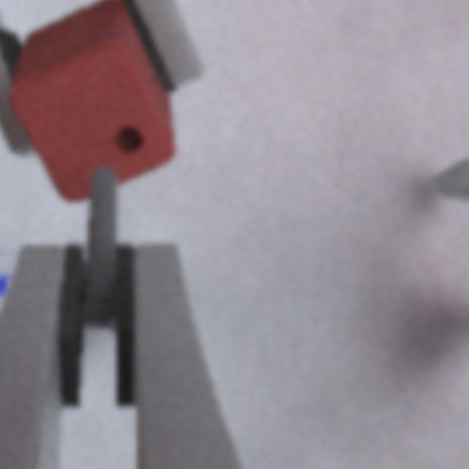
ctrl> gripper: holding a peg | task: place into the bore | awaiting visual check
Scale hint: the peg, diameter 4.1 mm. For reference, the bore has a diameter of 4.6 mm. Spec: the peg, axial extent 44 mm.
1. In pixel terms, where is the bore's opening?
[128, 140]

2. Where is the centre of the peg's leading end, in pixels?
[104, 178]

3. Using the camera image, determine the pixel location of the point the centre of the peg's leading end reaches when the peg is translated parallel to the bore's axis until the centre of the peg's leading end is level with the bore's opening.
[106, 146]

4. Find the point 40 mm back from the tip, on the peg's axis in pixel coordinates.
[99, 294]

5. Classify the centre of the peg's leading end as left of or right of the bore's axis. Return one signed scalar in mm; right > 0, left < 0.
-3.6

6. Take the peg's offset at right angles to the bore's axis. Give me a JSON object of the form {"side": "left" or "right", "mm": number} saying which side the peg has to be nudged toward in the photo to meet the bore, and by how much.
{"side": "right", "mm": 3.6}

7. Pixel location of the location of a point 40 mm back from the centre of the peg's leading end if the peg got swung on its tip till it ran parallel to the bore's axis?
[99, 294]

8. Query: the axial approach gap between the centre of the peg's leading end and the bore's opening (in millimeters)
14.9 mm

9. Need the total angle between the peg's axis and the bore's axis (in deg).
0 deg
